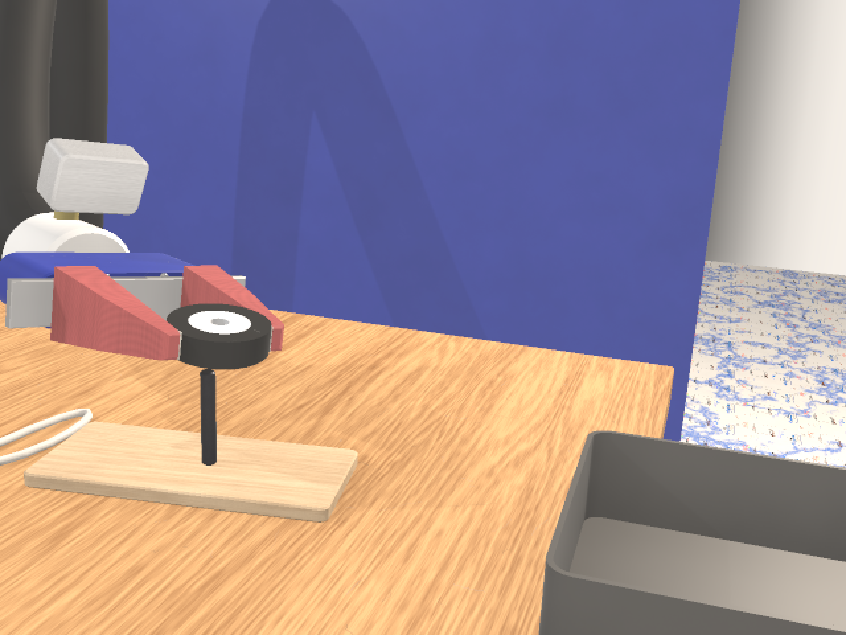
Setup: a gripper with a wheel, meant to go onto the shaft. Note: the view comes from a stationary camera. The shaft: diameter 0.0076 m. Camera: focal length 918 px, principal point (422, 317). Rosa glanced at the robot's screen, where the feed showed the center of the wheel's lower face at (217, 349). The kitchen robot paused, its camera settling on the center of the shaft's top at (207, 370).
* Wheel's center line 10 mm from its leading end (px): (219, 329)
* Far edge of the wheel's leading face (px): (217, 329)
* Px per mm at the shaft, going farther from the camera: 0.7
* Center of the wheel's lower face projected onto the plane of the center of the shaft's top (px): (218, 376)
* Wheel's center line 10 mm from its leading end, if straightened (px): (217, 329)
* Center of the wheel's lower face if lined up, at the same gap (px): (207, 343)

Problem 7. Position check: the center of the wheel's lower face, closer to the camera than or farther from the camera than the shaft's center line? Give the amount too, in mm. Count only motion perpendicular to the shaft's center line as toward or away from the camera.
8.5 mm closer

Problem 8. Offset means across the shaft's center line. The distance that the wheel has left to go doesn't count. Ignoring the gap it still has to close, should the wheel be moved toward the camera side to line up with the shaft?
No

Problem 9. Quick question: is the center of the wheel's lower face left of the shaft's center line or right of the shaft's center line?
Right

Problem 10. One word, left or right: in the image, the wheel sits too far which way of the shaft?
right

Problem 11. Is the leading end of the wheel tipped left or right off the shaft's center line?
Left

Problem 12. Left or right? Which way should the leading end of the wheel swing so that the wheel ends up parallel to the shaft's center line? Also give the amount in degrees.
5° right

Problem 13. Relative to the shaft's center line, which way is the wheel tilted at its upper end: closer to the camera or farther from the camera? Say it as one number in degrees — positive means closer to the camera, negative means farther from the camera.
5

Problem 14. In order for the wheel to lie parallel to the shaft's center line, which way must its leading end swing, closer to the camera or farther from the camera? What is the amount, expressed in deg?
5° closer
